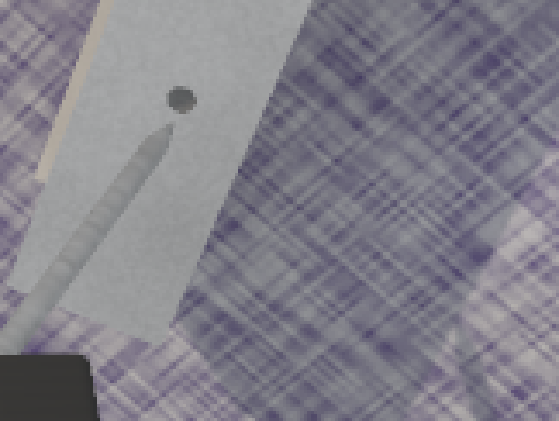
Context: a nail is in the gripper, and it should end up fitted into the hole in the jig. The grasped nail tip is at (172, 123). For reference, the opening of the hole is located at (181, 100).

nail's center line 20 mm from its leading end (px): (81, 246)
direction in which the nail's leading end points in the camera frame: [0.53, -0.52, 0.67]
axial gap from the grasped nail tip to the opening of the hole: 0.82 cm
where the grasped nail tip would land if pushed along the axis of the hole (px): (181, 88)

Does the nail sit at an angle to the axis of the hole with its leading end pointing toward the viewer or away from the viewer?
toward

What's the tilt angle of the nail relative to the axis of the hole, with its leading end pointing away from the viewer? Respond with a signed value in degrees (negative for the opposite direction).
-16

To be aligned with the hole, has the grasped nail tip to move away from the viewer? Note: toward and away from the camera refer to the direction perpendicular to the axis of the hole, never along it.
yes

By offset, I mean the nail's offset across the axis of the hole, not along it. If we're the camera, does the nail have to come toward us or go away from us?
away from us
